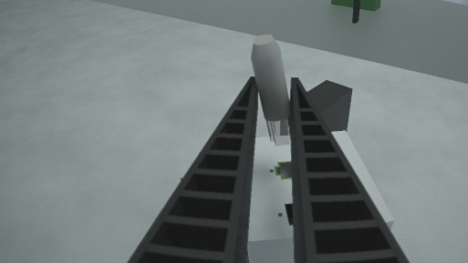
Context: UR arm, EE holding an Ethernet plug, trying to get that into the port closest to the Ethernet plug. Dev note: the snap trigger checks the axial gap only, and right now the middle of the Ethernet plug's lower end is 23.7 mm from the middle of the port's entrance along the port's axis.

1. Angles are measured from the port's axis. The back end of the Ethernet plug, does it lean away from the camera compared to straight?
No
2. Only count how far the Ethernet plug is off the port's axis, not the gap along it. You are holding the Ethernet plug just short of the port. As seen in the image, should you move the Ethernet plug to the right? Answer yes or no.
Yes
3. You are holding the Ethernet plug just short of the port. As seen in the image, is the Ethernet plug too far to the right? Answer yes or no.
No
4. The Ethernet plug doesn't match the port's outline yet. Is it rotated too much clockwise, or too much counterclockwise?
It's rotated too much clockwise.
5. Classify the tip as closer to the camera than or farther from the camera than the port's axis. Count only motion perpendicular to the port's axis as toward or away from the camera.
Closer
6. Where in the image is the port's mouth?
[287, 169]
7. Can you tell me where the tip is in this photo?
[282, 137]
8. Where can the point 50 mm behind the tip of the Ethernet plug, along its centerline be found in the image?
[263, 40]
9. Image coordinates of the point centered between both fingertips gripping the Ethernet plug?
[274, 93]
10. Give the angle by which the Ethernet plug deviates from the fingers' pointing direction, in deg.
88 degrees
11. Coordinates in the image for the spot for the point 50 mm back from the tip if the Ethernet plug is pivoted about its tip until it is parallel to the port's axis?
[285, 35]
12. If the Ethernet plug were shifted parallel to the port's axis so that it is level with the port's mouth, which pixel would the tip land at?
[281, 174]
